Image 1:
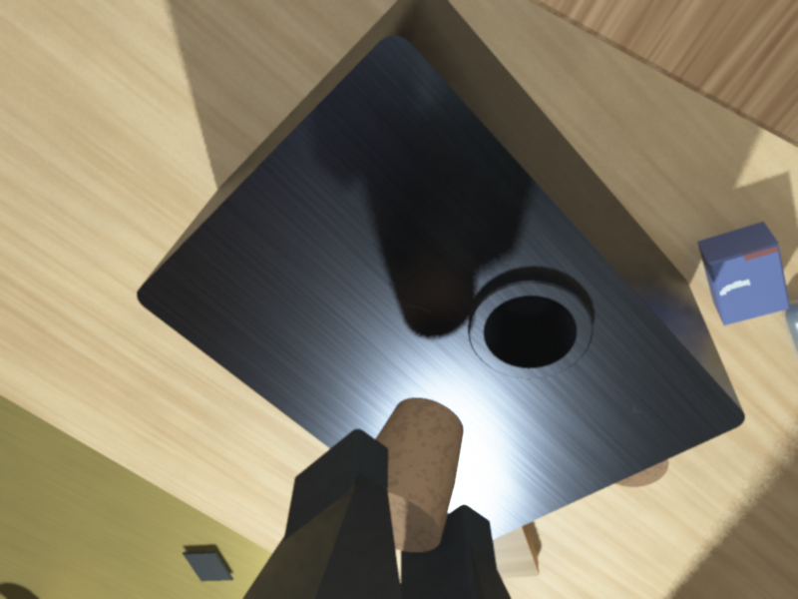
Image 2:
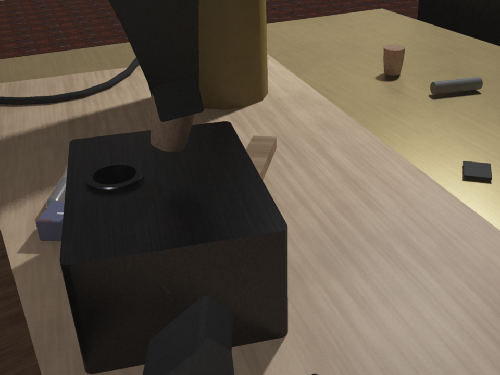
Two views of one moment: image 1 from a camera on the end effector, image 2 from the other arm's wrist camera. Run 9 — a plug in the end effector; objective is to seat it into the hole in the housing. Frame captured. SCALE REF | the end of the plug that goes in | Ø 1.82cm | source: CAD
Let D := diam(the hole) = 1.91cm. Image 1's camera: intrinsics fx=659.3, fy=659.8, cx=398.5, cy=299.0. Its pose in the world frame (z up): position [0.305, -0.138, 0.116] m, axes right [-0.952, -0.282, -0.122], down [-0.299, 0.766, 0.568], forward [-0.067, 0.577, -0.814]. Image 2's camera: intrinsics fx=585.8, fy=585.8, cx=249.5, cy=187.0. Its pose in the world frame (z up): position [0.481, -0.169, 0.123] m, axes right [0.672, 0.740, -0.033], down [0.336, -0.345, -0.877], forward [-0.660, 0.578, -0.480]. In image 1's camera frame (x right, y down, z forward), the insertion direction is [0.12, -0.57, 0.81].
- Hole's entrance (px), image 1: [529, 333]
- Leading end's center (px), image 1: [428, 422]
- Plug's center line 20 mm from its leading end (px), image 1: [397, 504]
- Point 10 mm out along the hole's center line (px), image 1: [531, 364]
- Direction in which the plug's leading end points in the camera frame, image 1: [0.33, -0.63, 0.70]
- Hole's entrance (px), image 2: [114, 174]
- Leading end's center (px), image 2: [167, 143]
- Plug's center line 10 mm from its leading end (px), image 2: [171, 122]
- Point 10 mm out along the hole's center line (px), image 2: [111, 153]
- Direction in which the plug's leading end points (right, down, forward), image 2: [-0.21, 0.85, 0.48]
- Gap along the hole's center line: 12.8 mm
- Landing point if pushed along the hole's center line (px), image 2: [170, 169]
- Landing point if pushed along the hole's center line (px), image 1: [433, 381]
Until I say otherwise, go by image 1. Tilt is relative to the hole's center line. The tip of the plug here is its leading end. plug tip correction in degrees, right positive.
-12
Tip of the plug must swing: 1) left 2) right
1
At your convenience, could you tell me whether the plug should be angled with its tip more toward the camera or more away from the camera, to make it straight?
Away
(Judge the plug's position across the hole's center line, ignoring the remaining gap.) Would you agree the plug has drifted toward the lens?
No
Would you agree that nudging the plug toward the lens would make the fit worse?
No
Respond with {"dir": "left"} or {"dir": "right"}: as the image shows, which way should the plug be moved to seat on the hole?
{"dir": "right"}
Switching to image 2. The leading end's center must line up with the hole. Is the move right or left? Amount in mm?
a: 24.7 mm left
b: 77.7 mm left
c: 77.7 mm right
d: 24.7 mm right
a
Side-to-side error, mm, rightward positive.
24.7 mm
